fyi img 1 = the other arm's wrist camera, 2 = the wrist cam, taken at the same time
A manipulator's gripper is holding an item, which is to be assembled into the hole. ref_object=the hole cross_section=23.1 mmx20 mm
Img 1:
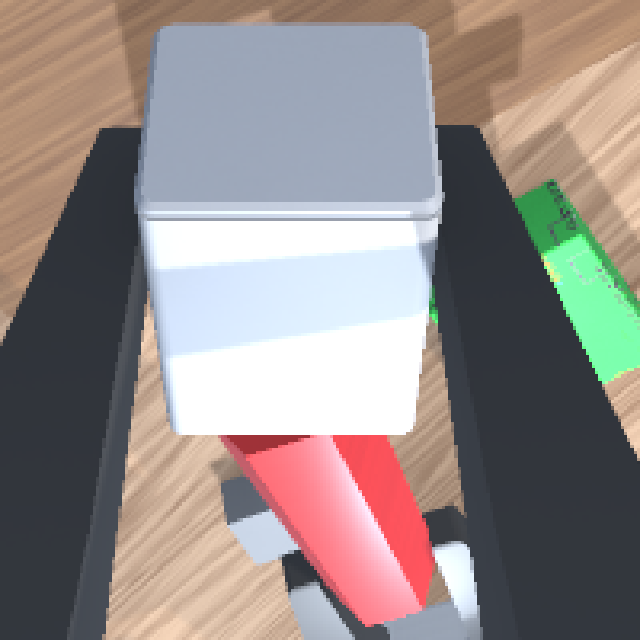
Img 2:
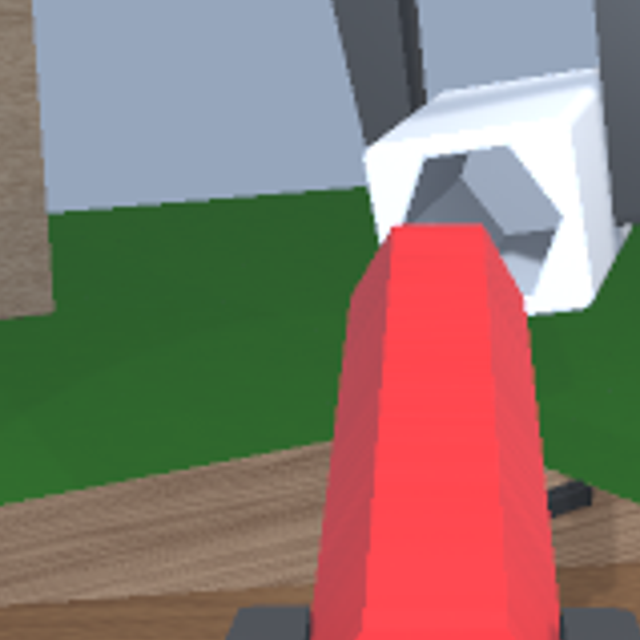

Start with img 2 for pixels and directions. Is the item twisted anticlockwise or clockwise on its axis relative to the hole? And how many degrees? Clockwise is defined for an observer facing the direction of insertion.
Clockwise, 12 degrees

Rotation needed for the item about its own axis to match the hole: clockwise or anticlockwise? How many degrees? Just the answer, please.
Anticlockwise, 12 degrees

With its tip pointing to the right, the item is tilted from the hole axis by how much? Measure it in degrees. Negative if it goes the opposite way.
-14

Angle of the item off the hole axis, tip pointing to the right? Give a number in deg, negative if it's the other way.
-14

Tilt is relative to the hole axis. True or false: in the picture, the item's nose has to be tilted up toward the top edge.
False

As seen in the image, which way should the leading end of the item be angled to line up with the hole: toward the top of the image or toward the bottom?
bottom

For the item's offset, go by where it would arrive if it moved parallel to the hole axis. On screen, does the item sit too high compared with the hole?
No

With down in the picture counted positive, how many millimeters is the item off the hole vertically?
5 mm
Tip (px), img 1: (272, 378)
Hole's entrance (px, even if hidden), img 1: (291, 344)
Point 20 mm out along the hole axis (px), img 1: (292, 426)
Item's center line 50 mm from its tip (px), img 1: (342, 499)
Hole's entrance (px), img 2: (477, 228)
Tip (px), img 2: (437, 298)
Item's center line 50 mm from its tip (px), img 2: (436, 486)
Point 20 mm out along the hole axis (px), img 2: (443, 269)
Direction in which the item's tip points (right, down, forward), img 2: [0.00, -0.56, 0.83]
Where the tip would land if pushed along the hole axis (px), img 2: (464, 265)
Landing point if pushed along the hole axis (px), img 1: (269, 312)

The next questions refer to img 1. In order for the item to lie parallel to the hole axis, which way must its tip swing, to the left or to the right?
Right

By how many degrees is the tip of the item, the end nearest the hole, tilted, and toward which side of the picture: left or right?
13° to the left
